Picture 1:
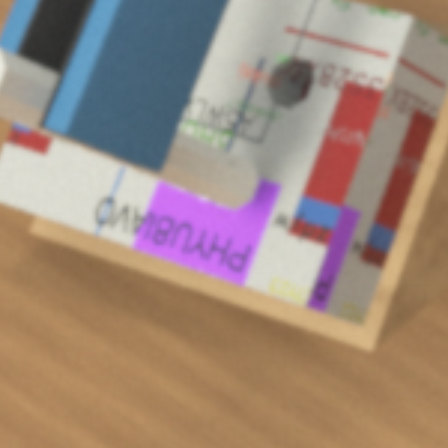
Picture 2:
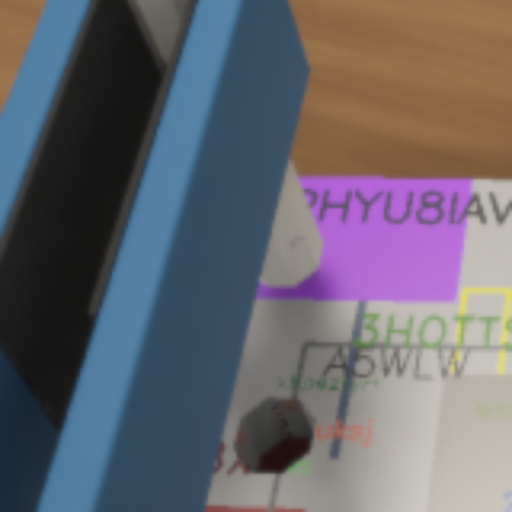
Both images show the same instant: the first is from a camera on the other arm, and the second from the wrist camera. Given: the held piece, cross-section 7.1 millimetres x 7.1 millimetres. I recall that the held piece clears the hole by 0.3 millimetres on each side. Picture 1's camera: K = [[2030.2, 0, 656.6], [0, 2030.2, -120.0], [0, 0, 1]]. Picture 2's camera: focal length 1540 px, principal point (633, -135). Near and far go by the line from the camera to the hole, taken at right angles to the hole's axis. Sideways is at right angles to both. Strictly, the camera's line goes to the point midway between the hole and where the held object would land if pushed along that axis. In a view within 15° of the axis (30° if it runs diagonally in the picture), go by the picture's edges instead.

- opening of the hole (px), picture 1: (290, 82)
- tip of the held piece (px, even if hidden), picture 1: (237, 184)
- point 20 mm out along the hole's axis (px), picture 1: (215, 42)
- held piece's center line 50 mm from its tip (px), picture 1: (20, 90)
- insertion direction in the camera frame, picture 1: [0.37, 0.36, 0.85]
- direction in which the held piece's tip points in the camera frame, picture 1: [0.36, 0.36, 0.86]
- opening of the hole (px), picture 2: (275, 434)
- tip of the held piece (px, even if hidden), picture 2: (288, 257)
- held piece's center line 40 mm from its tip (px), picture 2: (185, 15)
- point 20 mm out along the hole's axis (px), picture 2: (228, 336)
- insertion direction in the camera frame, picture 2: [0.04, 0.70, 0.71]
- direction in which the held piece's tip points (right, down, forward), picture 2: [0.06, 0.70, 0.71]
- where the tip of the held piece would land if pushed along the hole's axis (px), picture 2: (297, 281)
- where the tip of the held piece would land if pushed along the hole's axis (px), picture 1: (255, 192)
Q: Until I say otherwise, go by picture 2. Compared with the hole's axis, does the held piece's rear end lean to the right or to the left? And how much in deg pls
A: left, 1°
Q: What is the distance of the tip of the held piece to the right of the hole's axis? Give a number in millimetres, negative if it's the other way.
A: 8
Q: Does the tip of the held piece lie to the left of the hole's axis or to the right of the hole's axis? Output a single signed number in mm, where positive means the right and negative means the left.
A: 8
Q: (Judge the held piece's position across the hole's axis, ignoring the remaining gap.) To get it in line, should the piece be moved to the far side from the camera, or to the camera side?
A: To the camera side, 15 mm.
